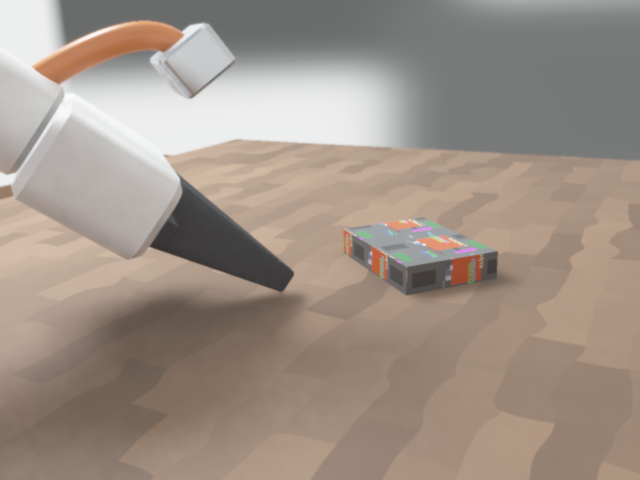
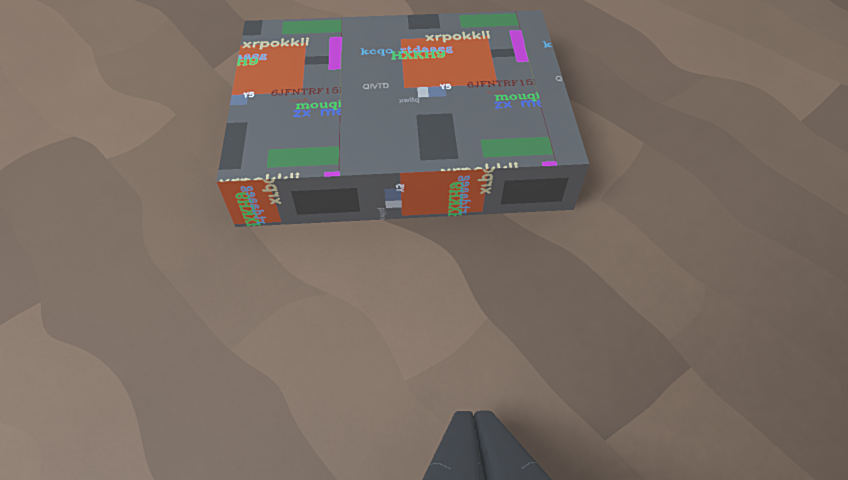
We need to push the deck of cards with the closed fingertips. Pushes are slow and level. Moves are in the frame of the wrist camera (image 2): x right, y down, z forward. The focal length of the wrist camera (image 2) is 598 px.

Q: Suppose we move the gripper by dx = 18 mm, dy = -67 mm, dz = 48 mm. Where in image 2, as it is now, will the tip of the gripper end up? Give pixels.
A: (524, 131)

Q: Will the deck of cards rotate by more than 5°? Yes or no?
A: Yes

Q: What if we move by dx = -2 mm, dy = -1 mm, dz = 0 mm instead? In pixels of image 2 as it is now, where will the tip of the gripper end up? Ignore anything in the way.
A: (461, 432)

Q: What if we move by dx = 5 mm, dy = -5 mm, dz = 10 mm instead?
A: (492, 400)
